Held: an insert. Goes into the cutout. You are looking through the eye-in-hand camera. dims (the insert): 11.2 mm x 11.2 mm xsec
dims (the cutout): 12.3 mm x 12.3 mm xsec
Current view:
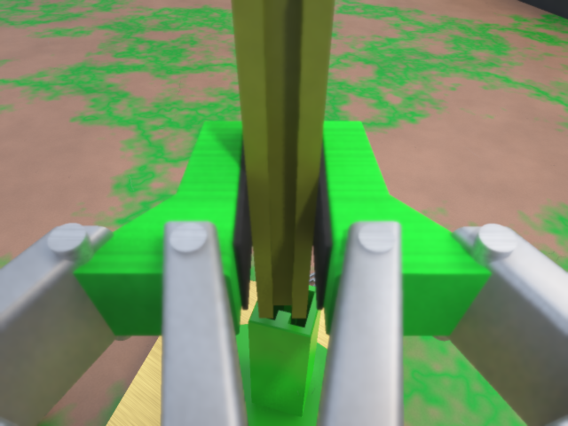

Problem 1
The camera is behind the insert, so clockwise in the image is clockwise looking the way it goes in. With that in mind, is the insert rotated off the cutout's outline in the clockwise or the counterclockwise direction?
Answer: It's rotated off in the counterclockwise direction.
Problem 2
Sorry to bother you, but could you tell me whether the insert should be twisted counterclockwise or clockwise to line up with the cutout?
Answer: Clockwise
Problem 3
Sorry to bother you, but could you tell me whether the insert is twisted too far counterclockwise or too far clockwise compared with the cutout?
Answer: Counterclockwise
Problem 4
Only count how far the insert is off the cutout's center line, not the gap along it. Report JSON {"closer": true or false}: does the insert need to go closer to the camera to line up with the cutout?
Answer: {"closer": false}
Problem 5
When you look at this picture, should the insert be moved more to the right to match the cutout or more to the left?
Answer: right
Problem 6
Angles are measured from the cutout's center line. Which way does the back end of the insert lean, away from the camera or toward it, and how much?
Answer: Toward the camera, 9.5 degrees.
